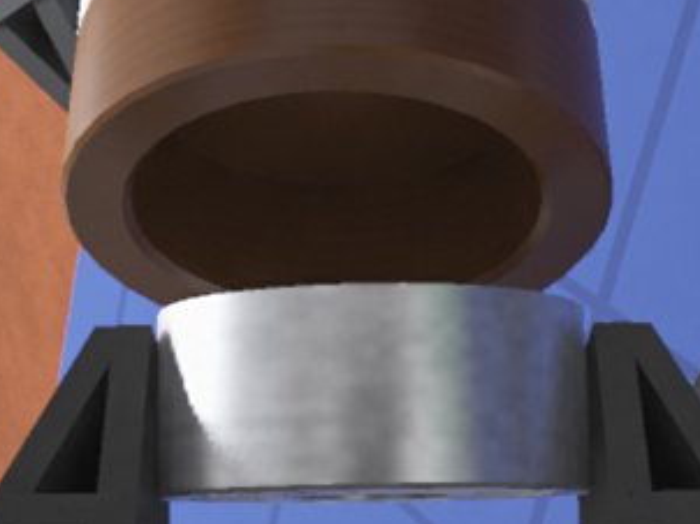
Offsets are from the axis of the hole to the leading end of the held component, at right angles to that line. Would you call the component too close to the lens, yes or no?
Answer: Yes
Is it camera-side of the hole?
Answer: Yes.
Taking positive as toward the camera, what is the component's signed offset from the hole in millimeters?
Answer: +1.9 mm
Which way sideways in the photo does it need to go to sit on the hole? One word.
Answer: left
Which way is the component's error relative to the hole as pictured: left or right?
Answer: Right
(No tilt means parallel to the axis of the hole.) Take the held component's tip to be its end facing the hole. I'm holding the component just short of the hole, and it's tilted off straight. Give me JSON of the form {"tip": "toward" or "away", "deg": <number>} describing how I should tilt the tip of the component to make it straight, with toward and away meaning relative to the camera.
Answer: {"tip": "away", "deg": 21}
